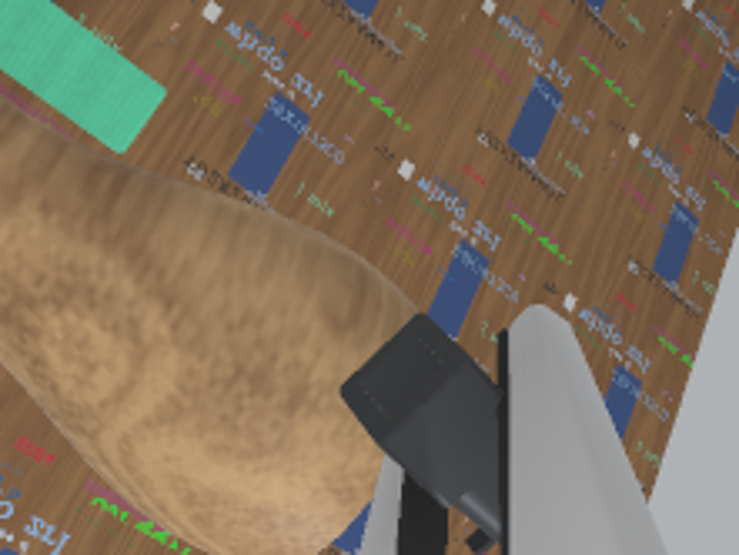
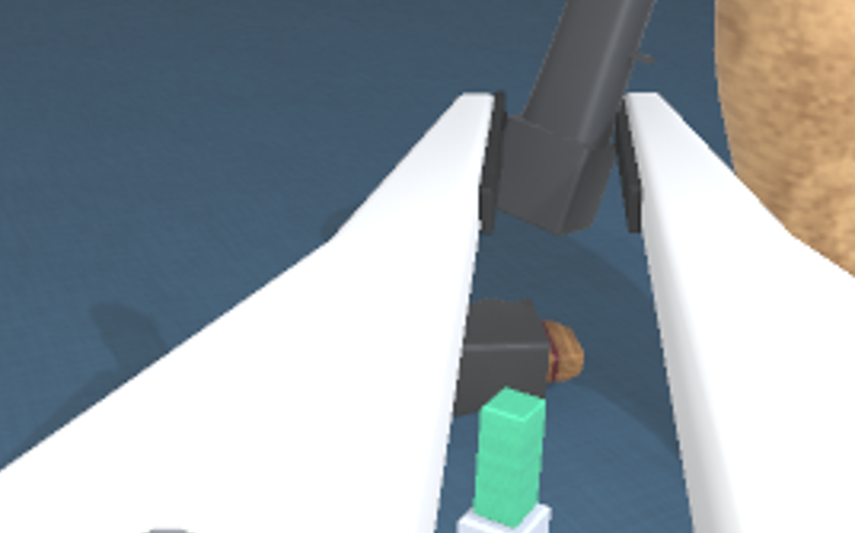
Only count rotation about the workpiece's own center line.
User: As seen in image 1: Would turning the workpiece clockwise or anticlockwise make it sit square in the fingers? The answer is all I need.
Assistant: clockwise
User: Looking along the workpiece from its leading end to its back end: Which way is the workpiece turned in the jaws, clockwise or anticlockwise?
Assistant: anticlockwise
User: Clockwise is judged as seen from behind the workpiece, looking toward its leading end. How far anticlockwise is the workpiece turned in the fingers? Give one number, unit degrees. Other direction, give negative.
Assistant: -22.7
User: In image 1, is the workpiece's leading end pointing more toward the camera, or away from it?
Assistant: toward
